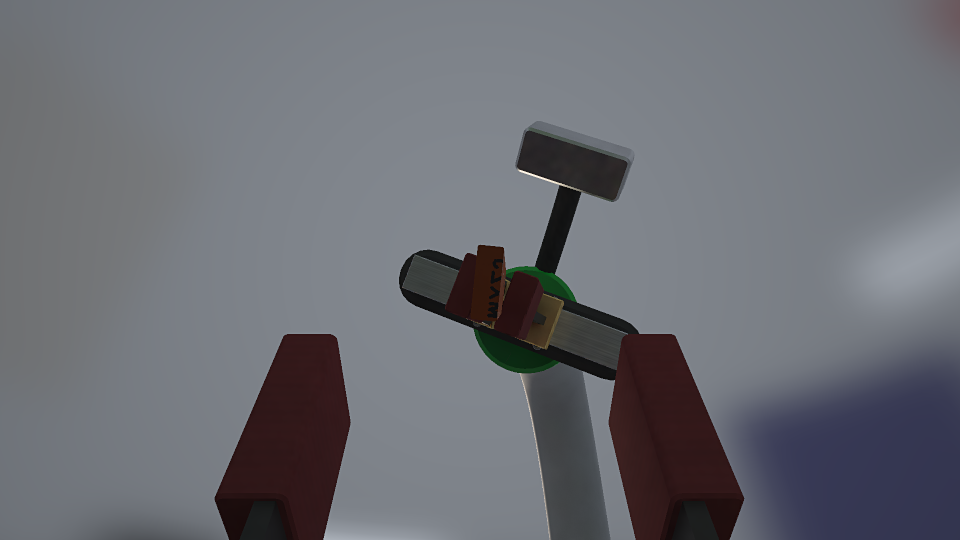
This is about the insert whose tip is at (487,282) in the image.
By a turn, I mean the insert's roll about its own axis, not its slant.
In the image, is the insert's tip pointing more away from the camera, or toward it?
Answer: Toward
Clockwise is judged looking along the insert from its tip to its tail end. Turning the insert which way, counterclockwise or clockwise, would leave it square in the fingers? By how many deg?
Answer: Clockwise, 15°
